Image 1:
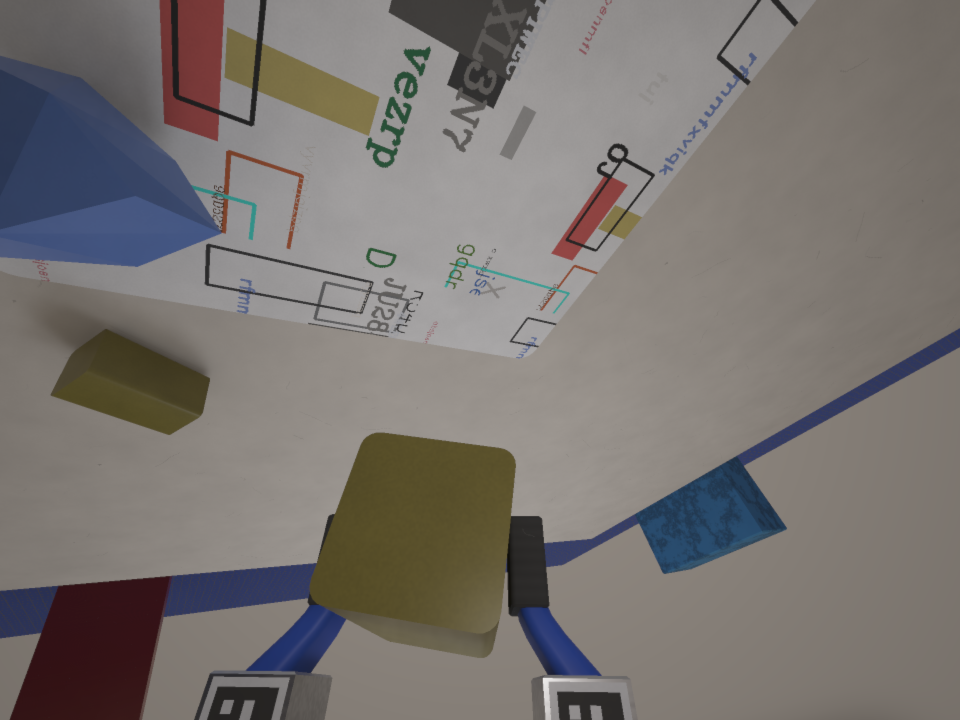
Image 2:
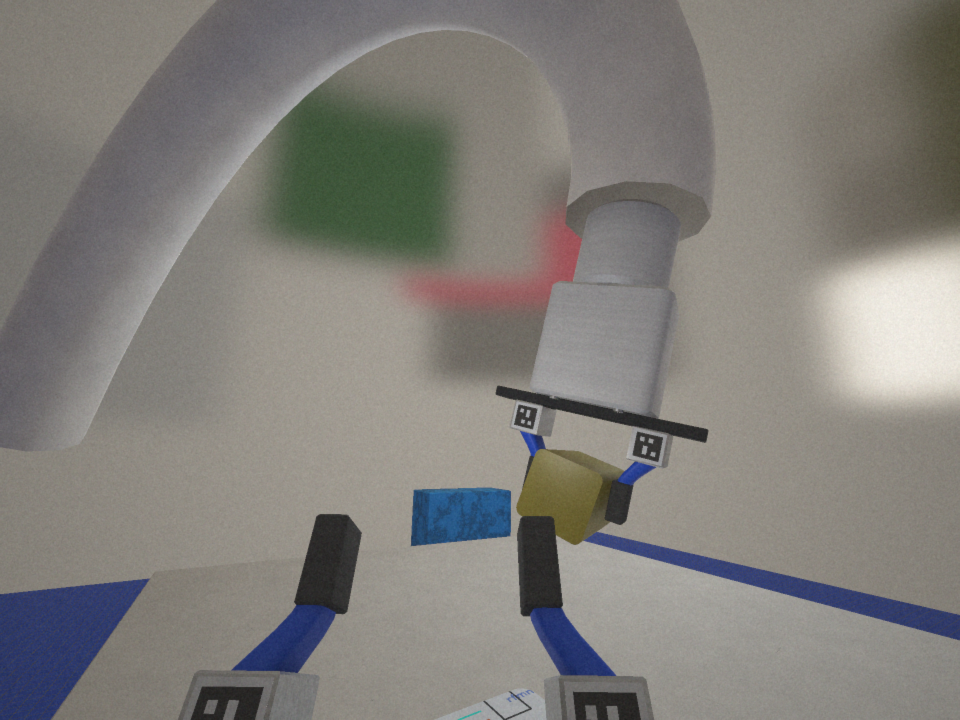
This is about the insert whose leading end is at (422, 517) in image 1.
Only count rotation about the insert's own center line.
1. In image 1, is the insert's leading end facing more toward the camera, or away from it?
toward

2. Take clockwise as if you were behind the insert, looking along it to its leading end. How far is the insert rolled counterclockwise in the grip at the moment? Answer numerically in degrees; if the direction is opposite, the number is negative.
+8
